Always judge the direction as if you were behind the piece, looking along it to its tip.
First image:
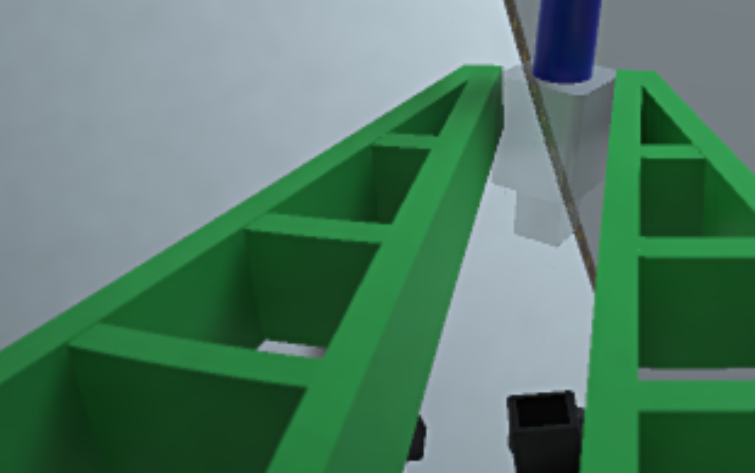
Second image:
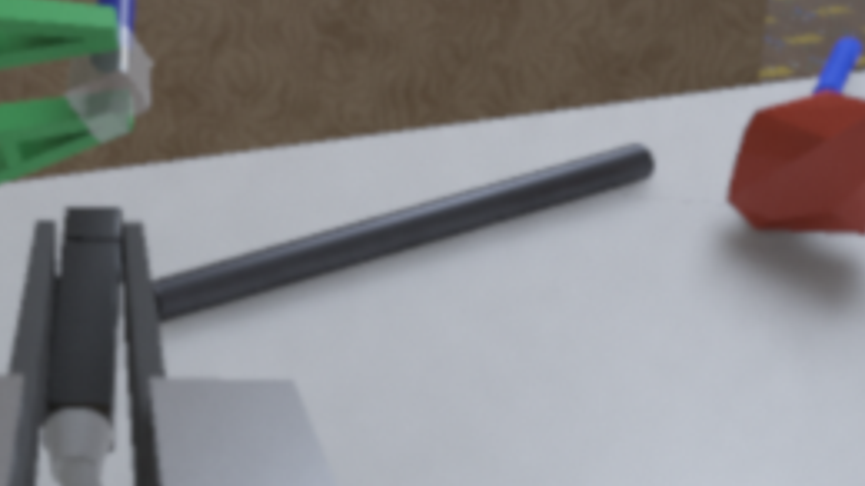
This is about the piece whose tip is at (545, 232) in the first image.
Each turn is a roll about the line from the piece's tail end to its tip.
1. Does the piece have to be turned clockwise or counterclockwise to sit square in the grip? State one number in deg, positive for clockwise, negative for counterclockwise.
-21
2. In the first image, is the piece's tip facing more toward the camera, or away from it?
Away
